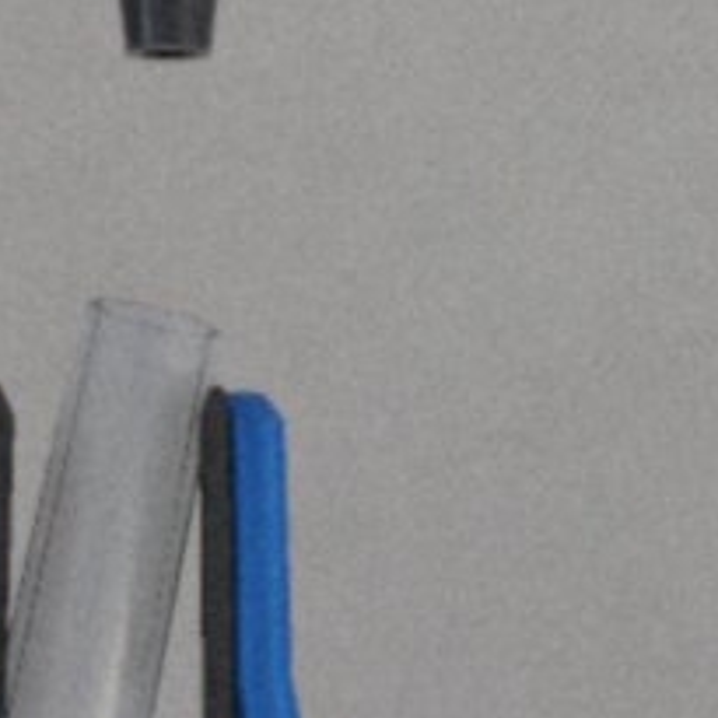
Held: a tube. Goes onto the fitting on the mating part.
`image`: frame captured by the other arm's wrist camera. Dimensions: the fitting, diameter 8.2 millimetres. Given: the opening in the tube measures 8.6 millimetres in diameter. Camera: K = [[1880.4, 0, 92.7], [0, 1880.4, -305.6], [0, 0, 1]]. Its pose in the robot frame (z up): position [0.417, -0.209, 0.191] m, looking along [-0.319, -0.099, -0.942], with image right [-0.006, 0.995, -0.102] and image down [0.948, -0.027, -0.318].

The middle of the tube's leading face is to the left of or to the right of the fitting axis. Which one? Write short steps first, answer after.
Leading end at [155, 318], fitting at [168, 54]
Gap along the axis ≈ 18.2 mm
Pushed straight on, it lands at [154, 74]
Its miss has a component of 13.4 px to the left
Scale that way ≈ 13.12 px/mm
Offset = 13.4 / 13.12 = 1.0 mm
Answer: Left
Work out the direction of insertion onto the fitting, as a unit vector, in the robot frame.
[-1.00, 0.00, -0.05]
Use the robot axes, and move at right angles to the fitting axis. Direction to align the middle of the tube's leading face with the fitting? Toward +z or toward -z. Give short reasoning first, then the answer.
Move to the right ≈ 1.0 mm, along [0.00, 1.00, -0.07]
Move away from the viewer ≈ -8.9 mm, along [0.05, -0.07, -1.00]
z: 1.0 × -0.07 + -8.9 × -1.0 = 8.8 mm
Answer: +z
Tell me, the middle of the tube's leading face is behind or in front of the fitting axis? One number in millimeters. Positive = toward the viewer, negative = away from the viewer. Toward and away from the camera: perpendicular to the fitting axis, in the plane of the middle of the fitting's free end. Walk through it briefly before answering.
Leading end at [155, 318], fitting at [168, 54]
Gap along the axis ≈ 18.2 mm
Pushed straight on, it lands at [154, 74]
Its miss has a component of 20.8 px away from the viewer
Scale that way ≈ 2.35 px/mm
Offset = 20.8 / 2.35 = 8.9 mm
Answer: -8.9
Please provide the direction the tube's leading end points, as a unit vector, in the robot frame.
[-0.97, 0.21, -0.16]
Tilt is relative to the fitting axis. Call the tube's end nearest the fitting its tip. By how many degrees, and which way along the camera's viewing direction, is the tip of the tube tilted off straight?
6° away from the camera
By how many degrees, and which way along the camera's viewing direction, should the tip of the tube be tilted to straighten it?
6° toward the camera
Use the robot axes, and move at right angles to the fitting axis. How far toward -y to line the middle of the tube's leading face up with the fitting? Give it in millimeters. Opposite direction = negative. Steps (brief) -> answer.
Move to the right ≈ 1.0 mm, along [0.00, 1.00, -0.07]
Move away from the viewer ≈ -8.9 mm, along [0.05, -0.07, -1.00]
y: 1.0 × 1.0 + -8.9 × -0.07 = 1.6 mm
Answer: -1.6
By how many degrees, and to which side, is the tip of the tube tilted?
12° to the right
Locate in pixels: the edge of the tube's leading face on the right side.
[226, 335]
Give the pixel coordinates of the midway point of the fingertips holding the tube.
[105, 399]
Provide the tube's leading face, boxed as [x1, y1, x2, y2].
[84, 297, 226, 338]
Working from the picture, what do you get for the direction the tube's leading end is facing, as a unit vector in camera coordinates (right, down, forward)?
[0.23, -0.87, 0.44]
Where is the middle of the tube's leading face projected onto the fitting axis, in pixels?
[169, 311]
